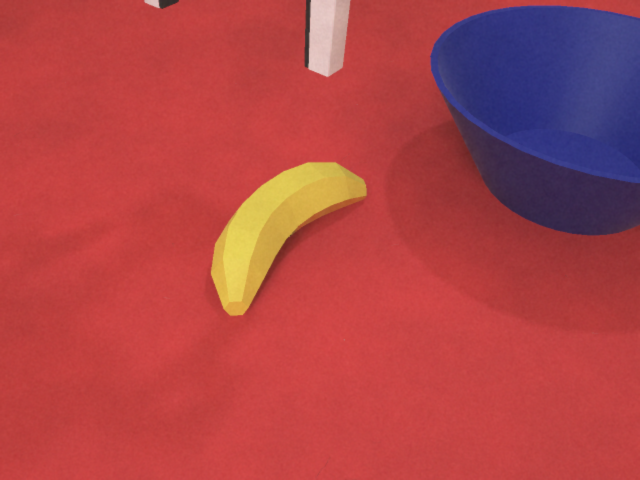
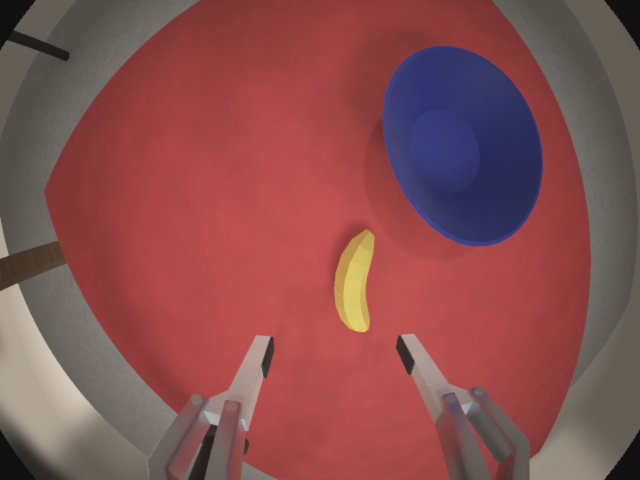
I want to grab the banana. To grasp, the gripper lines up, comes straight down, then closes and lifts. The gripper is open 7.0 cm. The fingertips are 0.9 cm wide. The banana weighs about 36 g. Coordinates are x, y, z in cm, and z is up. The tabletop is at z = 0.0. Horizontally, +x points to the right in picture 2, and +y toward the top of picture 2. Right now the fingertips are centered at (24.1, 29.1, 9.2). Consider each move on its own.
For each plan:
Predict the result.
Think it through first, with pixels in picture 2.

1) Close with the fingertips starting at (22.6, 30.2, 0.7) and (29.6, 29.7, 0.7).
Open fingertips: (313, 274) and (390, 279)
Their height above the table: 0.7 cm
Way in: clear.
The fingers overlap it by 1.7 cm from their tips.
Width at the pads: 2.7 cm
Once gripped, the pads press on it head-on.
Weight: about 36 g
Center of mass: (354, 288), 1.1 cm horizontally from the middle of where it's gripped
The pads can hold that.
Answer: It's held firmly, and lifts cleanly.

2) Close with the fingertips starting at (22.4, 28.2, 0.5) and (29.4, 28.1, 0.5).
Open fingertips: (310, 295) and (385, 294)
Their height above the table: 0.5 cm
Way in: clear.
The fingers overlap it by 1.9 cm from their tips.
Width at the pads: 2.8 cm
Once gripped, the pads press on it about 10° from head-on.
Weight: about 36 g
Center of mass: (354, 288), 1.1 cm horizontally from the middle of where it's gripped
The pads can hold that.
Answer: It's held firmly, and lifts cleanly.
